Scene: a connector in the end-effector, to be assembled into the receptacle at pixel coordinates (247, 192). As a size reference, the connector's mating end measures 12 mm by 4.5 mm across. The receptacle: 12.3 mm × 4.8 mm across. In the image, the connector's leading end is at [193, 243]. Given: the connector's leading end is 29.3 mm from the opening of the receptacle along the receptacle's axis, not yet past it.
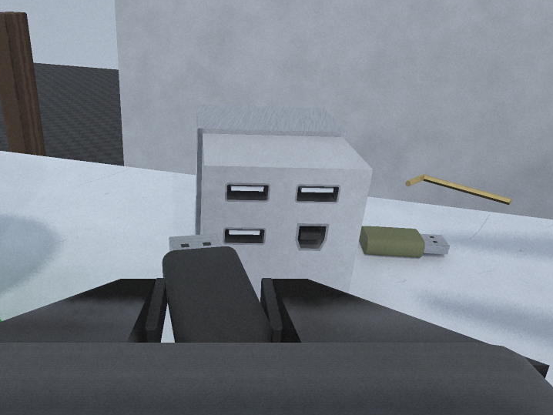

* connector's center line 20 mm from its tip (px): [205, 282]
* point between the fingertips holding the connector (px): [213, 290]
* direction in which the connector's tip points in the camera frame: [-0.17, -0.51, 0.84]
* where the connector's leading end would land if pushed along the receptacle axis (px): [193, 200]
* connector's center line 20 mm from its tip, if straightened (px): [193, 283]
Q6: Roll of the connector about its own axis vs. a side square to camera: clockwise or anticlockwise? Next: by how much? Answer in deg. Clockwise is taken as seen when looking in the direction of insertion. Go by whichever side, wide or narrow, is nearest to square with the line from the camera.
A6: 15 degrees clockwise
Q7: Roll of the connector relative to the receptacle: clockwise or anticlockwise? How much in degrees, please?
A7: 2 degrees anticlockwise
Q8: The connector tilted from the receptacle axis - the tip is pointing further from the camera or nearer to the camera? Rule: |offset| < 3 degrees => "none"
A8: none
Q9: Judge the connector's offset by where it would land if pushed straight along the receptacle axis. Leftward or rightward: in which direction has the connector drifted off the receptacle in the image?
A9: Leftward
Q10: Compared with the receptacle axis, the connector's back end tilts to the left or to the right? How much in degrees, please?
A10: 8 degrees right
